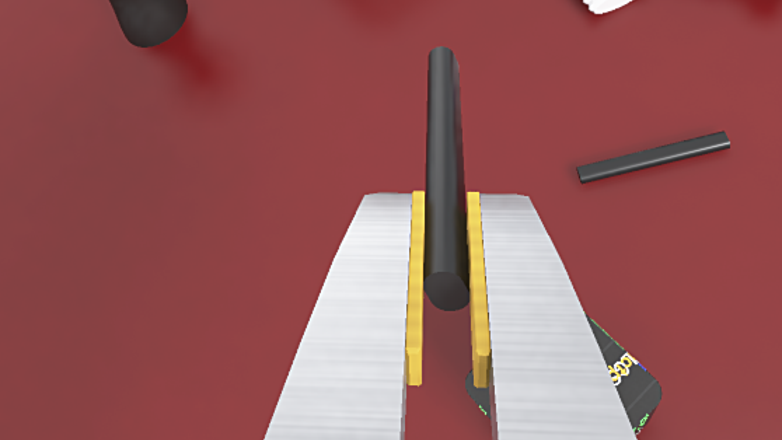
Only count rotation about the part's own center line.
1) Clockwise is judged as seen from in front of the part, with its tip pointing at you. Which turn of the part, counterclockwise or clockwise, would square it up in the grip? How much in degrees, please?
22.0° counterclockwise
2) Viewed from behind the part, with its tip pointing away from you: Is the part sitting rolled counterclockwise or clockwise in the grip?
Counterclockwise
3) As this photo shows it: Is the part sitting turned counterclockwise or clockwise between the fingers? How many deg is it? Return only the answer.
22.0° counterclockwise
